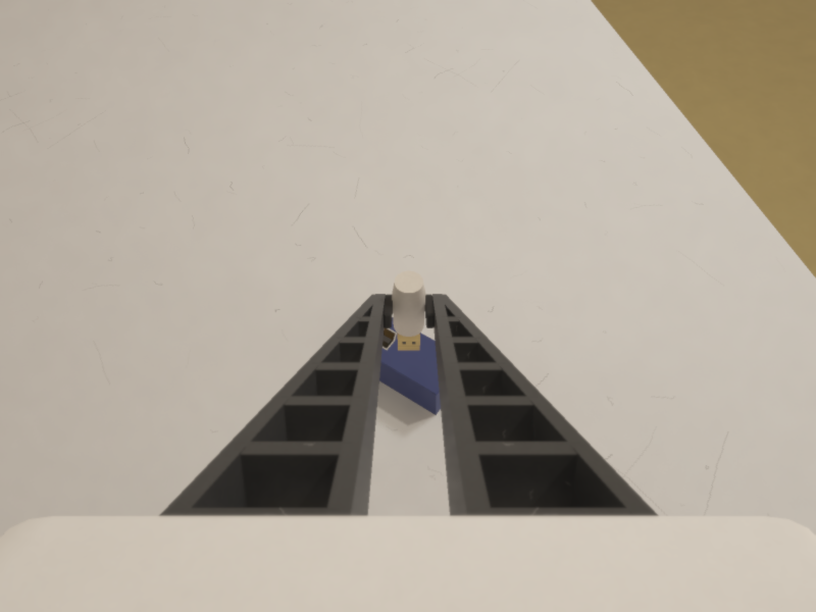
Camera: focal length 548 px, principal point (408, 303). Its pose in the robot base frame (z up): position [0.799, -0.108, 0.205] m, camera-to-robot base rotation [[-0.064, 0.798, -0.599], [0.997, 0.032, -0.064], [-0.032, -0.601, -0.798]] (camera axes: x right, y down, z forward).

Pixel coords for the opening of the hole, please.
(383, 336)

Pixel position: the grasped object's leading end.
(408, 342)

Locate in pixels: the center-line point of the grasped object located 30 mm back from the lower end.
(408, 295)

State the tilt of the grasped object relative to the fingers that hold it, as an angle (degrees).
55°

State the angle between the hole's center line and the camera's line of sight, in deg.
34°

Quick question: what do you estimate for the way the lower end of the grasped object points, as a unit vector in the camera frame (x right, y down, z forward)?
[0.00, 0.57, 0.82]

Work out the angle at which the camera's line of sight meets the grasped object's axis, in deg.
30°

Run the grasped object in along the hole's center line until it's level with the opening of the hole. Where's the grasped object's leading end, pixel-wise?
(410, 366)

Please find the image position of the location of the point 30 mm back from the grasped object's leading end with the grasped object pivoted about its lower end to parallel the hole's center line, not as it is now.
(405, 292)

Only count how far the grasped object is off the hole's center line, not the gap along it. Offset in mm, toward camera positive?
15.2 mm

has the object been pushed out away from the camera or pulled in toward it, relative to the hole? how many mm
pulled in toward the camera, 15.2 mm

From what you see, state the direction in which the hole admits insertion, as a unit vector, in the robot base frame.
[0.00, 0.00, -1.00]

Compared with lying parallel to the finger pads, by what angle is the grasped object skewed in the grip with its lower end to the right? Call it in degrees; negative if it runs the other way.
0

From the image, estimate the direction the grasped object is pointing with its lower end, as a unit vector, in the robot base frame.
[-0.04, -0.03, -1.00]

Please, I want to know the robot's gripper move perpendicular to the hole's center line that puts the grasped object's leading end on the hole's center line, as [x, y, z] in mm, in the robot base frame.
[-13.5, -11.8, 0.0]

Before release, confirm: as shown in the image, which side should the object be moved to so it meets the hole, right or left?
Left

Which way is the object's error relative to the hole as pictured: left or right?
Right

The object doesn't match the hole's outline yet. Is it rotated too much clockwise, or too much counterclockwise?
It's rotated too much counterclockwise.

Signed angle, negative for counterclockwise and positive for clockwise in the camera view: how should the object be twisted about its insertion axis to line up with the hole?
35°

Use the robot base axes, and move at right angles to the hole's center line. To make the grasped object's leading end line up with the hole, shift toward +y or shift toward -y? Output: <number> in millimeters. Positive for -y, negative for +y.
11.8

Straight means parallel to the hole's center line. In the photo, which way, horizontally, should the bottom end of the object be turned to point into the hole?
Right

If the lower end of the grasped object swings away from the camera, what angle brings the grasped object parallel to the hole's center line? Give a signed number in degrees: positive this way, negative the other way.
-3

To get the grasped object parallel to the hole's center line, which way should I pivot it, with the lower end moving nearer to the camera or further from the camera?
Nearer

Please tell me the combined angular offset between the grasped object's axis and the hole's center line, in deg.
3°
